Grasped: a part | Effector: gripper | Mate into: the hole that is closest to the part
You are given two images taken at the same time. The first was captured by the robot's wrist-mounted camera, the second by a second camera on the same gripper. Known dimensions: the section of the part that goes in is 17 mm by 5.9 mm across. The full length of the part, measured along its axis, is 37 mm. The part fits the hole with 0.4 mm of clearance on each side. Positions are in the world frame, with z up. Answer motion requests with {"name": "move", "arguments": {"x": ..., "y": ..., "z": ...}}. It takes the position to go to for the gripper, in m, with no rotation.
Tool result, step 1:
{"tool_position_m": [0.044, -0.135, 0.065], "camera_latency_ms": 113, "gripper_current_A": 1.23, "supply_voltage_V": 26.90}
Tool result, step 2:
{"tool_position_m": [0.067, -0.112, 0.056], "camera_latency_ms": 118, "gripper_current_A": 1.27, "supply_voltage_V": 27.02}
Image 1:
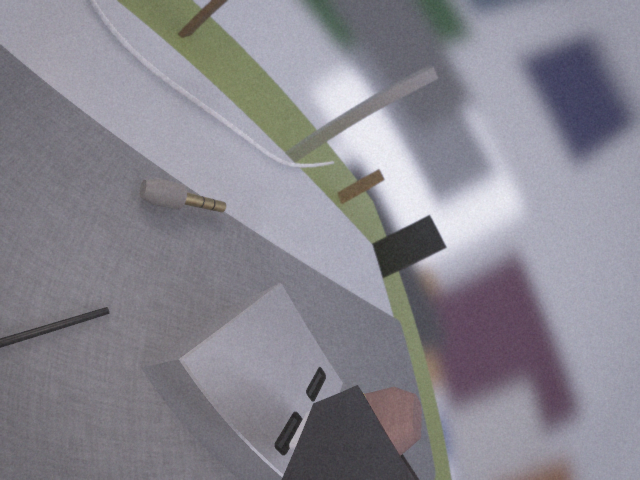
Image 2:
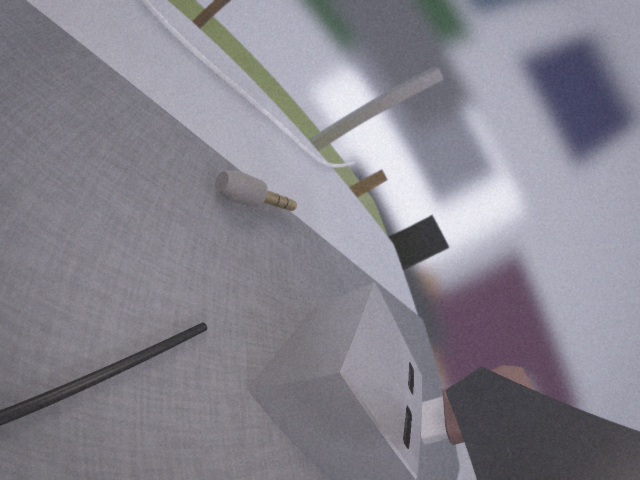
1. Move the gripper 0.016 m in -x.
{"name": "move", "arguments": {"x": 0.051, "y": -0.112, "z": 0.056}}
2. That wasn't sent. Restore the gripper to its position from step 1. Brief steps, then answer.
Now at [0.067, -0.112, 0.056]
Move by [-0.023, -0.023, 0.009]
x: 0.067 - 0.023 = 0.044
y: -0.112 - 0.023 = -0.135
z: 0.056 + 0.009 = 0.065
=> {"name": "move", "arguments": {"x": 0.044, "y": -0.135, "z": 0.065}}
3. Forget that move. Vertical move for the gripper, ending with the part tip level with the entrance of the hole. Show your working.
Now at [0.067, -0.112, 0.056]
Move by [0.000, 0.000, -0.006]
x: 0.067 + 0.000 = 0.067
y: -0.112 + 0.000 = -0.112
z: 0.056 - 0.006 = 0.050
=> {"name": "move", "arguments": {"x": 0.067, "y": -0.112, "z": 0.050}}
